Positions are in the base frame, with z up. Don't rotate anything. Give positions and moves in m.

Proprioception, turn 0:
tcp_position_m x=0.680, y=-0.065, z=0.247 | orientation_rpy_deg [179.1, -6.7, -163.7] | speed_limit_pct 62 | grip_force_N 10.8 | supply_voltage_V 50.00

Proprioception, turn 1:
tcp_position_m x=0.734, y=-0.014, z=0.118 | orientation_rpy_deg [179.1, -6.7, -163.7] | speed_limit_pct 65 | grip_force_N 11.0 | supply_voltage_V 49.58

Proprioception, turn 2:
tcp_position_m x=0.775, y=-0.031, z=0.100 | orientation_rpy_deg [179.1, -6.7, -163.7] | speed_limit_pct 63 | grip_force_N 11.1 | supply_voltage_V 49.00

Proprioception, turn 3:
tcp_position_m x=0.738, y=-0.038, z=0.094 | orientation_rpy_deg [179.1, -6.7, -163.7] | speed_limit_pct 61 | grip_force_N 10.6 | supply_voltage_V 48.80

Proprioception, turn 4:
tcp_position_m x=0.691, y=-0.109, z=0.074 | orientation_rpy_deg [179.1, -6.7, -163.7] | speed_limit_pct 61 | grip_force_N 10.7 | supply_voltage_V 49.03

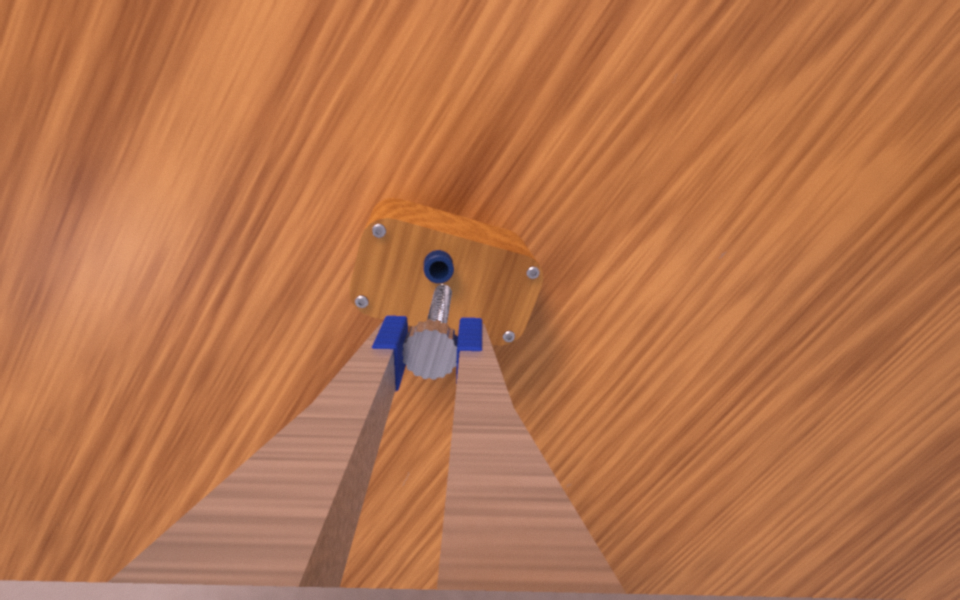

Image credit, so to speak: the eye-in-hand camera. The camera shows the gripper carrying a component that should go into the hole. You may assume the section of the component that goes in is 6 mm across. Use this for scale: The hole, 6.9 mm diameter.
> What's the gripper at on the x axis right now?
0.691
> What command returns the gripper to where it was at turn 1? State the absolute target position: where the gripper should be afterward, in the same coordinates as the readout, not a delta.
x=0.734, y=-0.014, z=0.118
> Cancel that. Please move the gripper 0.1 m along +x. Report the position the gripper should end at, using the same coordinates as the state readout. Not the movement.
x=0.791, y=-0.109, z=0.074
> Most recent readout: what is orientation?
[179.1, -6.7, -163.7]
